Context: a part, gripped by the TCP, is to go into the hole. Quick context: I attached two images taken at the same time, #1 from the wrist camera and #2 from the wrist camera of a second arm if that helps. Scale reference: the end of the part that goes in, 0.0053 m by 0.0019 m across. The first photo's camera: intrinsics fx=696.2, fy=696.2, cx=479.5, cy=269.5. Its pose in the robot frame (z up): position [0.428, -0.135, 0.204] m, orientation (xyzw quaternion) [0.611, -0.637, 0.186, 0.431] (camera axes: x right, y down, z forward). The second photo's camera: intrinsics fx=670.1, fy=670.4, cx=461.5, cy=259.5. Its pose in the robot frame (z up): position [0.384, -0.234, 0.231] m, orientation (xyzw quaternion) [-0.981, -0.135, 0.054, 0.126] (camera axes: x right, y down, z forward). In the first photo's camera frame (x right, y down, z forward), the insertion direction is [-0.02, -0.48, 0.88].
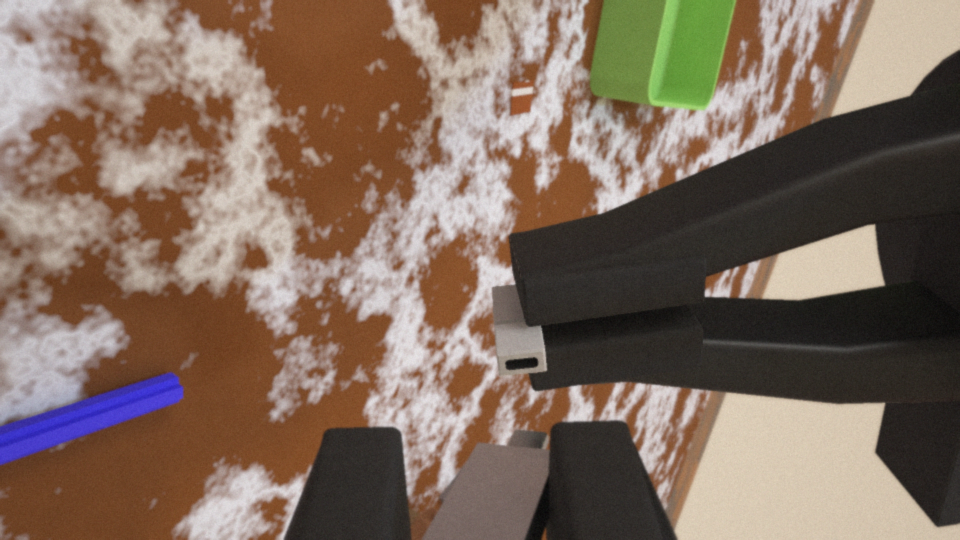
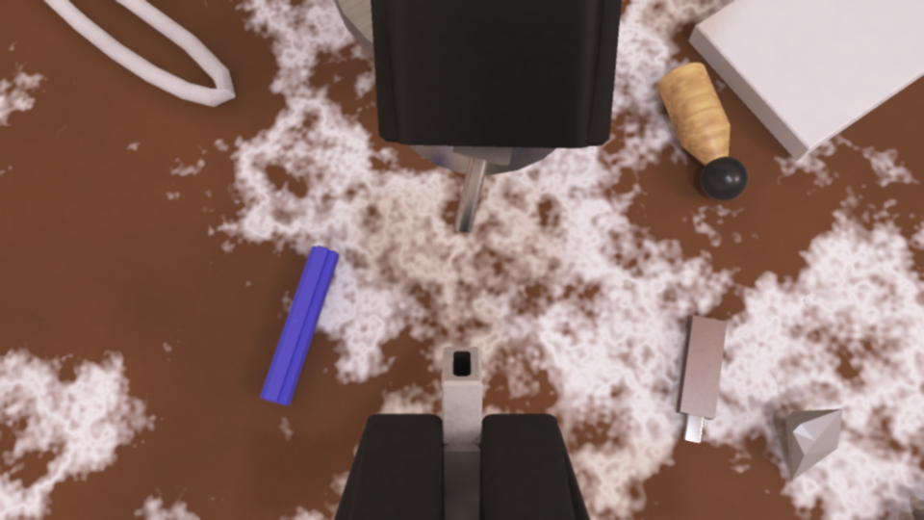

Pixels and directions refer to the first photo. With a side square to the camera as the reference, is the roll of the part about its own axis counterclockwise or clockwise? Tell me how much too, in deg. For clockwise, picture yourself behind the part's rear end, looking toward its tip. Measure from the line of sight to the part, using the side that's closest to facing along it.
24° counterclockwise
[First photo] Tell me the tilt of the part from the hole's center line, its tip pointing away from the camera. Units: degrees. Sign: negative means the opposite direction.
14
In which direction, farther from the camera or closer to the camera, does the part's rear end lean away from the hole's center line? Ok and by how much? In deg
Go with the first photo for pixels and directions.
14° closer
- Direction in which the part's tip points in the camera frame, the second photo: [-0.22, 0.97, 0.13]
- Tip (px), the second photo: (462, 229)
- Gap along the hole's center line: 18 mm
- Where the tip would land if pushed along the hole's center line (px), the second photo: (462, 363)
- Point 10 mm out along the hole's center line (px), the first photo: (526, 401)
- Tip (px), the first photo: (531, 436)
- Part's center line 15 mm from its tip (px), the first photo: (504, 495)
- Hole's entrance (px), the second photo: (461, 363)
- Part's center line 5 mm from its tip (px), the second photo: (472, 185)
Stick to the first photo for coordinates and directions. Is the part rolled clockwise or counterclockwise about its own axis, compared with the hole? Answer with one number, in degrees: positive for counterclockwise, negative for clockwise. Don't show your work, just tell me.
-1
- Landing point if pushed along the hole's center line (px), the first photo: (521, 363)
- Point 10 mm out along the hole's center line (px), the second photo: (461, 291)
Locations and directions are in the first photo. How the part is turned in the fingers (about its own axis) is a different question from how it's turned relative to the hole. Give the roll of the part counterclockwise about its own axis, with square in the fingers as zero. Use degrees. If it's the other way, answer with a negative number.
3
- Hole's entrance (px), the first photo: (521, 363)
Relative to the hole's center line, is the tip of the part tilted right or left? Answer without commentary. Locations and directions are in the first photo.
Right
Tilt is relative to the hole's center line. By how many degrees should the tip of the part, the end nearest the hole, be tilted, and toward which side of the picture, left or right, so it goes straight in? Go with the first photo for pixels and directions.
17° to the left
